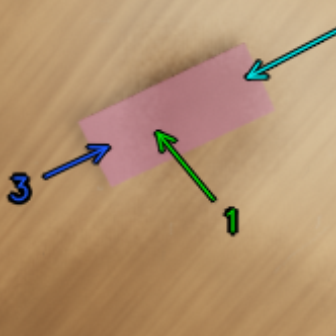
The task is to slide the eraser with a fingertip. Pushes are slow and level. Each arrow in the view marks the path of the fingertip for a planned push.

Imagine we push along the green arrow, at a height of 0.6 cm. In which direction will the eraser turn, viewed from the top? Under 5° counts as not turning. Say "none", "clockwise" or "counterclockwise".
clockwise
